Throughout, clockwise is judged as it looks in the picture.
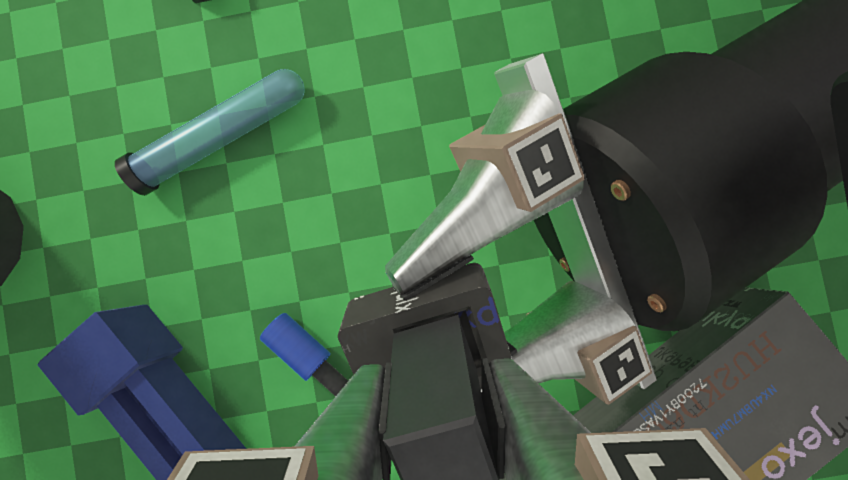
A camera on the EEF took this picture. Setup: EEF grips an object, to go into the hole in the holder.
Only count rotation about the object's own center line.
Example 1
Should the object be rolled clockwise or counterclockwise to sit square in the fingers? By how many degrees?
Clockwise, 16°
